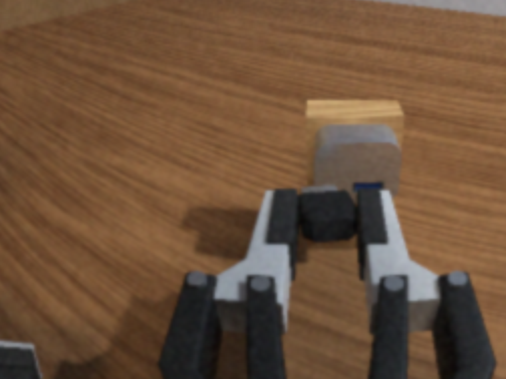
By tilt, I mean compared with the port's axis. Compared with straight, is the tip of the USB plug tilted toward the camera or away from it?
The tip is tilted 13° away from the camera.

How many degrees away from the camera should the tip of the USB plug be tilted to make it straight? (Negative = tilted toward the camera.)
-13°

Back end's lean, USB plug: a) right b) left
a

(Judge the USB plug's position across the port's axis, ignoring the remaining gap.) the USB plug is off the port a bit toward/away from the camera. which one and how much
toward, 10.4 mm

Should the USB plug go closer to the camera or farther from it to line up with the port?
Farther

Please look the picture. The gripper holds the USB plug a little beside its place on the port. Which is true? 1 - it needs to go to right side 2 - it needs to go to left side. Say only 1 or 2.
1

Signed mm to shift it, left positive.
-18.2 mm
